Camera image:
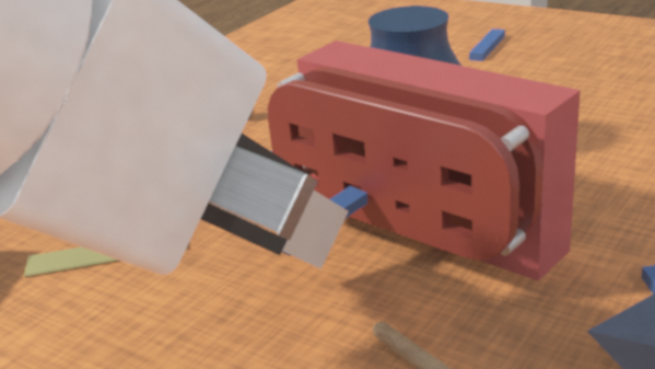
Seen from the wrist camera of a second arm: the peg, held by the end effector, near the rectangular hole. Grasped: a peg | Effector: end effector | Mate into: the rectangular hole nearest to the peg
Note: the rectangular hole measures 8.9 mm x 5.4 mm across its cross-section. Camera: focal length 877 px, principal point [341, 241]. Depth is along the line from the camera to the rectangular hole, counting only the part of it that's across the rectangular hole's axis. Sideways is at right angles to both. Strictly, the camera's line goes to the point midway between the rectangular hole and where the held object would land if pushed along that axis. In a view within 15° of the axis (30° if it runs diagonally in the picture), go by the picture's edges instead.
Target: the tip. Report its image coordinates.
[358, 194]
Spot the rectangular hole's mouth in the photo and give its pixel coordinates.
[352, 190]
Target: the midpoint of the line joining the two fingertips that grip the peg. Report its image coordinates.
[309, 229]
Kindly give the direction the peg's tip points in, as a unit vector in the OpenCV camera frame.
[0.64, -0.45, 0.62]
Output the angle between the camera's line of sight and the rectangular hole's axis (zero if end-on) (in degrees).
49°
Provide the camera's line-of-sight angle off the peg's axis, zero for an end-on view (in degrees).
49°
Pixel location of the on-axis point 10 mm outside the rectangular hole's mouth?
[335, 201]
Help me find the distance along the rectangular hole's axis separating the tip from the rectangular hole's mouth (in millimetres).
1.3 mm
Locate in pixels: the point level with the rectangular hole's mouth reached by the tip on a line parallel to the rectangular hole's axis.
[360, 193]
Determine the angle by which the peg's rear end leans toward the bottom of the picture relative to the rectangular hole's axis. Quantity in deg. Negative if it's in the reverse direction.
0
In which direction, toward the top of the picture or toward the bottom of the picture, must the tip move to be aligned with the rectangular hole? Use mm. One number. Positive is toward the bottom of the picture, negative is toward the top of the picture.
-2.6
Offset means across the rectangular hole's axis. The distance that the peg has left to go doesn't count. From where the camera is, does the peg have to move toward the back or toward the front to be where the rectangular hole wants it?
back
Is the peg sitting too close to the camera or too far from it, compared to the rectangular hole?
Too close
